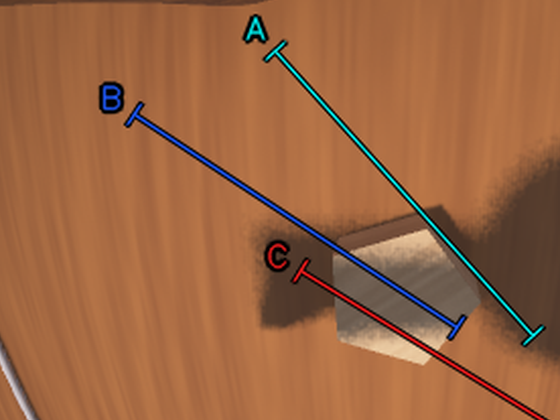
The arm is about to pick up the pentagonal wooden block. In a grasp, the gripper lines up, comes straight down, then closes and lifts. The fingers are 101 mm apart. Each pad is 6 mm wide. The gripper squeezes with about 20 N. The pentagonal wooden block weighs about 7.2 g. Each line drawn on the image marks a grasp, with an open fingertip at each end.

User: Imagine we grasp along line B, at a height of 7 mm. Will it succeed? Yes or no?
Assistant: Yes
